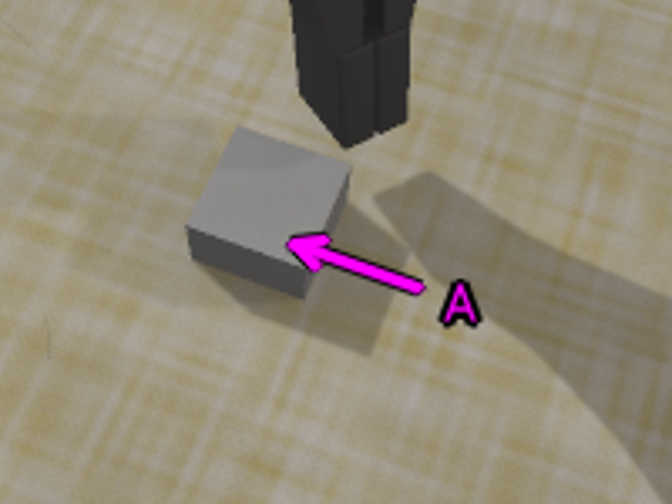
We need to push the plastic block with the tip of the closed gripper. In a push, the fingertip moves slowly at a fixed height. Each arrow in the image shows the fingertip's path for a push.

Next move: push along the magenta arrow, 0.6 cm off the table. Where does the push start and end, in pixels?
From (418, 287) to (294, 244)

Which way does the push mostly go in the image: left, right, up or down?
left

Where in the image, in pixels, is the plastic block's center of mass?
(270, 212)

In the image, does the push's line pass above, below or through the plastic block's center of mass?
Below it

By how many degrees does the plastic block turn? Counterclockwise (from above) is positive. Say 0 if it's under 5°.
-25
